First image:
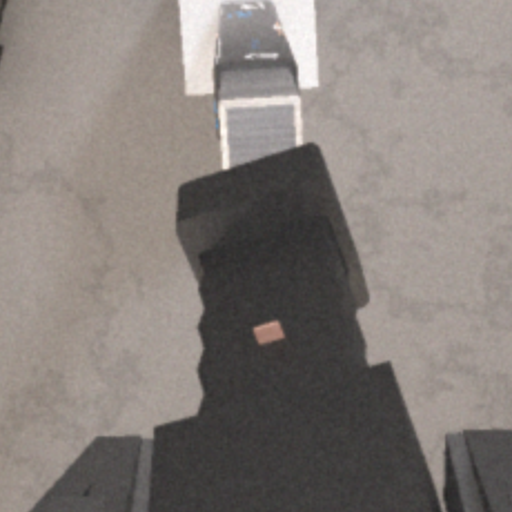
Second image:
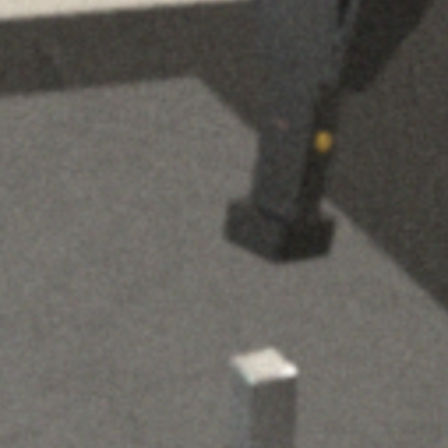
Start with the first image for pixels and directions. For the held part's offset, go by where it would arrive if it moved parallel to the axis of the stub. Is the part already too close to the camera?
No

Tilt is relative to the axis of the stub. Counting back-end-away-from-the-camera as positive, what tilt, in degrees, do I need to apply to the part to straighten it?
-11 degrees

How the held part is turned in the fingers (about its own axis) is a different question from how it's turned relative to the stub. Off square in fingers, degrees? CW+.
-15°

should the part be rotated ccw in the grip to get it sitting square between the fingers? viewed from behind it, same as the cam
no

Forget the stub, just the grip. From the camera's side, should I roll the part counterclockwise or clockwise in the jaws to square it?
clockwise

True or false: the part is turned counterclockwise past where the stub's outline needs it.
True

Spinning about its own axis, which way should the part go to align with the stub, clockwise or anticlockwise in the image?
It should go clockwise.

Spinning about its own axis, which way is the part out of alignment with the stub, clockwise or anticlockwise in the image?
It's out anticlockwise.
